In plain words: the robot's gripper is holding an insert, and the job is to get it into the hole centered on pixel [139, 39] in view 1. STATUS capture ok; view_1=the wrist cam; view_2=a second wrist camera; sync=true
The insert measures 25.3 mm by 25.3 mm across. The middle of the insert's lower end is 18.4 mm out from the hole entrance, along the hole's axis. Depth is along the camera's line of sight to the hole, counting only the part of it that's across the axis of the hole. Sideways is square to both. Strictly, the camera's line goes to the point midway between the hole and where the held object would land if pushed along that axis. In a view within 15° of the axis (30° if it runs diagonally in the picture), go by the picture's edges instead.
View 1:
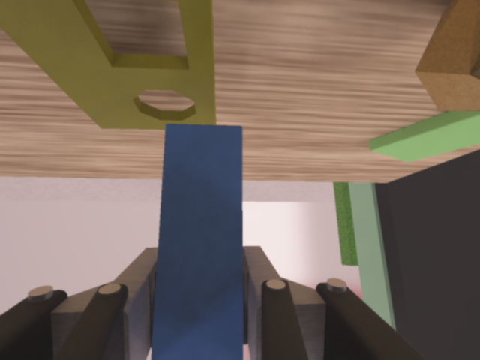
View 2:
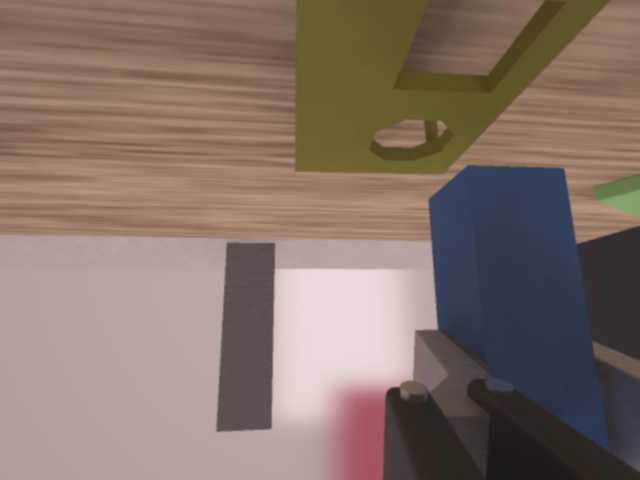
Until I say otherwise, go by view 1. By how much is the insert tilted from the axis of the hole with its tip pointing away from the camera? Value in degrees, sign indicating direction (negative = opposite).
-2.4
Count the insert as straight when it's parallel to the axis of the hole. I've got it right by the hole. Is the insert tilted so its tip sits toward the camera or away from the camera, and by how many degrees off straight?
Tip toward the camera, 2.4°
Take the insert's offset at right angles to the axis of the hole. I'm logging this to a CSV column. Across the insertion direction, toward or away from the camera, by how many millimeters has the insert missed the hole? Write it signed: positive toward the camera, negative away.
-24.0
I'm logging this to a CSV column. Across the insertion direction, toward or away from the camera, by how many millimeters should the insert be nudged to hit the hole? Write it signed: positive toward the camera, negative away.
24.0
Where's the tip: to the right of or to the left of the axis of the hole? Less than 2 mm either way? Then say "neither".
right
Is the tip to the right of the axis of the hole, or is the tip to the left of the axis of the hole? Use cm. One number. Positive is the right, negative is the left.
2.27
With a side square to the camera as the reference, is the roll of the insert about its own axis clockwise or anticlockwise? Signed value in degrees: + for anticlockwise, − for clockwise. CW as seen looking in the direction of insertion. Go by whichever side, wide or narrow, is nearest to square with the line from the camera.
3.5
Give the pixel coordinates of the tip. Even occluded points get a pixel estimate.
[206, 138]
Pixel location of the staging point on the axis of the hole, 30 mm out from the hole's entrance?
[130, 135]
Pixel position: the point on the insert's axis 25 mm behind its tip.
[204, 203]
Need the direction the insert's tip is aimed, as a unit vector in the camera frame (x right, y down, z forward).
[0.00, -0.98, 0.21]
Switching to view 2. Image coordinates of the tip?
[488, 184]
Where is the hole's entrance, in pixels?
[466, 52]
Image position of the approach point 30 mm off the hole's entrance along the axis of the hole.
[484, 180]
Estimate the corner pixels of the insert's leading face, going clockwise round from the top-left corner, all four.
[430, 197], [468, 164], [560, 167], [504, 198]
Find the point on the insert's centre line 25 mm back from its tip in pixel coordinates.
[498, 271]
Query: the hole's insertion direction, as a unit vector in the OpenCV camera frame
[-0.01, -0.97, 0.25]
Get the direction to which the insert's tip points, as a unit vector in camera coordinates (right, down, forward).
[0.00, -0.98, 0.21]
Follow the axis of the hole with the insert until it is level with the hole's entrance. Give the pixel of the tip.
[480, 126]
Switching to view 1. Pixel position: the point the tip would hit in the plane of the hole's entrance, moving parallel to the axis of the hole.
[207, 95]
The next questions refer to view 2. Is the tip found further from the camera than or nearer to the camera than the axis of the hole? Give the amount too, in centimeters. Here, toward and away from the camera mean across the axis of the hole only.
3.30 cm further
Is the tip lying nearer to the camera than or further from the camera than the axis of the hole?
further
